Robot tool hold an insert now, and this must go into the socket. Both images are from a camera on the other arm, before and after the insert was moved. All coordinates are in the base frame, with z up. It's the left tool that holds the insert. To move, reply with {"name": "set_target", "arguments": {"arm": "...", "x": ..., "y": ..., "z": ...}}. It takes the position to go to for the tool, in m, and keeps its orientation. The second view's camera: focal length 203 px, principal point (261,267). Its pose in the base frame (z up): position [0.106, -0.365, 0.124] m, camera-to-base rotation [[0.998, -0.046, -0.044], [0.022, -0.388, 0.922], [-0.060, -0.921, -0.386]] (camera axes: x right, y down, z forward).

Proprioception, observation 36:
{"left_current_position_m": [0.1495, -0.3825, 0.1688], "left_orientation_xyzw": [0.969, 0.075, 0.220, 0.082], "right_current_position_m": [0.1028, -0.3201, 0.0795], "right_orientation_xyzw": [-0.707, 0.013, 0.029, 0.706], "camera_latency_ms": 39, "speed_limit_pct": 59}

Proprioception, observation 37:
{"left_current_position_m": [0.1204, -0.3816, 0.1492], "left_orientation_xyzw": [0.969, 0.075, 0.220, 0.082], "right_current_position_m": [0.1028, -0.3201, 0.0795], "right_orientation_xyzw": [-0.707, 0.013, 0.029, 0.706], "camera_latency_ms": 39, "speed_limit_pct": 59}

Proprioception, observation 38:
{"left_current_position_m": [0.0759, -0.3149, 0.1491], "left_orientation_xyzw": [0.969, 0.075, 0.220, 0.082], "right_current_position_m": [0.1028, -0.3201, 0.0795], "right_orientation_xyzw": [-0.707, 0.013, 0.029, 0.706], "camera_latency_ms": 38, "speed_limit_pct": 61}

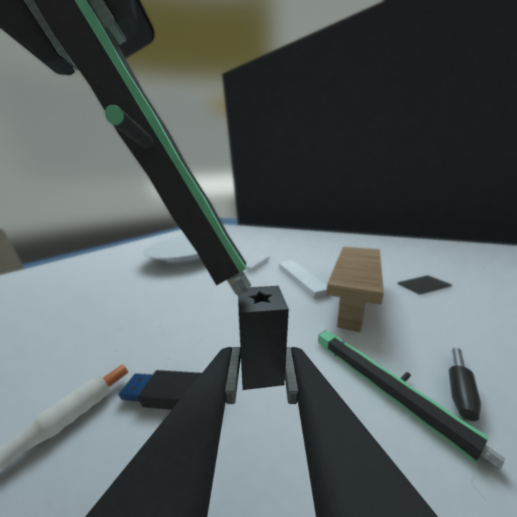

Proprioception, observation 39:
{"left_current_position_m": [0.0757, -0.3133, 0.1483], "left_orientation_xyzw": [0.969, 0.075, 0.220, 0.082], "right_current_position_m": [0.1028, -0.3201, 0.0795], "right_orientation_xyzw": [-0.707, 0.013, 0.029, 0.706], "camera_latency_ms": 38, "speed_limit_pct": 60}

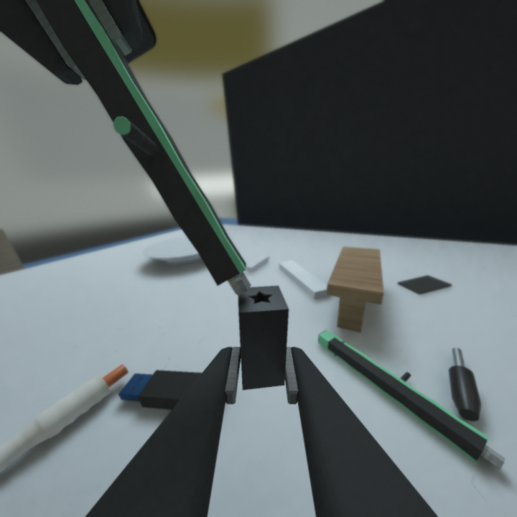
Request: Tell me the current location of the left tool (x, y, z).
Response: [0.0757, -0.3133, 0.1483]
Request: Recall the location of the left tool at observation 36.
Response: [0.1495, -0.3825, 0.1688]
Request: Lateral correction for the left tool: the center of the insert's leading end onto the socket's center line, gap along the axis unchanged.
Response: {"name": "set_target", "arguments": {"arm": "left", "x": 0.0799, "y": -0.3135, "z": 0.1481}}
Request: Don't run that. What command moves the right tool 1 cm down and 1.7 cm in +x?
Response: {"name": "set_target", "arguments": {"arm": "right", "x": 0.1198, "y": -0.3201, "z": 0.0695}}
